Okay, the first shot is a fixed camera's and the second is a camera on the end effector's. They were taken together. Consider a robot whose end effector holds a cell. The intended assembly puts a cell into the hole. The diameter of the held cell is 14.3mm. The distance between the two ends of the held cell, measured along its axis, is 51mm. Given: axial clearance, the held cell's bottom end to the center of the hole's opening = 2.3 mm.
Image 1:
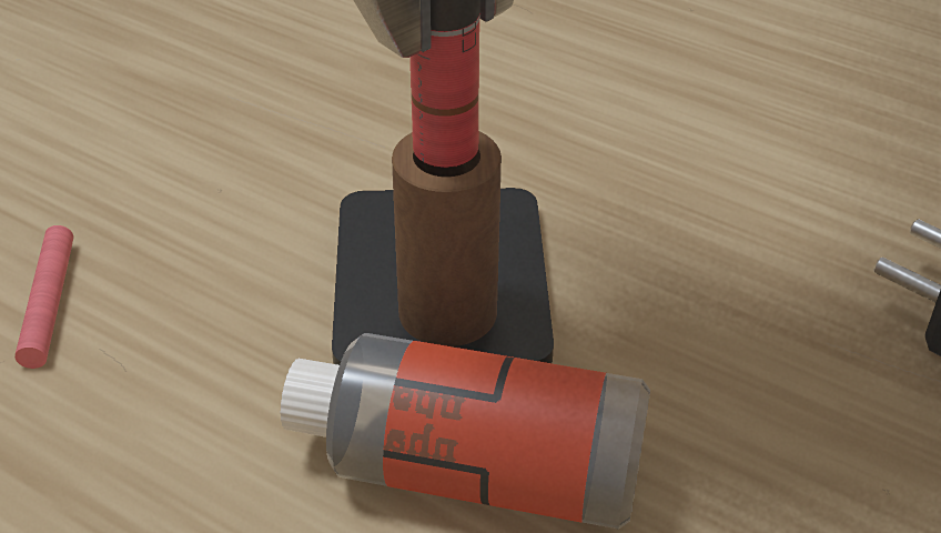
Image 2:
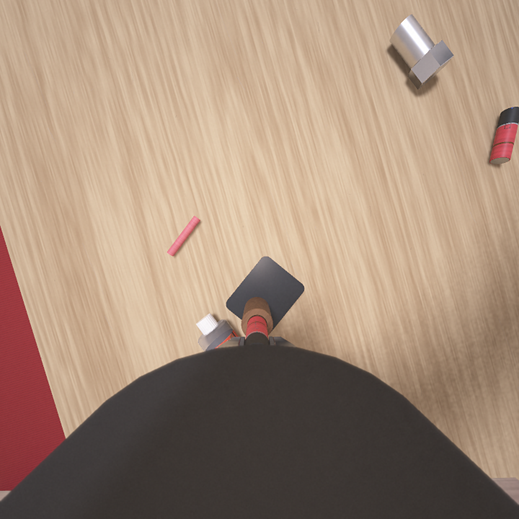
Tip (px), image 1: (445,147)
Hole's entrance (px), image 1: (446,155)
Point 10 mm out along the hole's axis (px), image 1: (446,118)
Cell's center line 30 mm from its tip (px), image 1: (444,29)
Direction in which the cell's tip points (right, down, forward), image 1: [0.00, 0.73, 0.68]
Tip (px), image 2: (256,325)
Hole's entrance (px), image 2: (257,324)
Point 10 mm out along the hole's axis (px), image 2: (257,329)
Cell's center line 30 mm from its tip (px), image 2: (256,341)
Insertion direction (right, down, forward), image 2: [-0.03, -0.01, 1.00]
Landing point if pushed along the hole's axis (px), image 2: (256,324)
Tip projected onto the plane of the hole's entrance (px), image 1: (445,156)

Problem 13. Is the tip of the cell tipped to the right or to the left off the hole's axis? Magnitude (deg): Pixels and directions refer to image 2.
0°

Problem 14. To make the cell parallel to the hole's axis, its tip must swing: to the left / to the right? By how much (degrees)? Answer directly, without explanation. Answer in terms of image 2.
0°
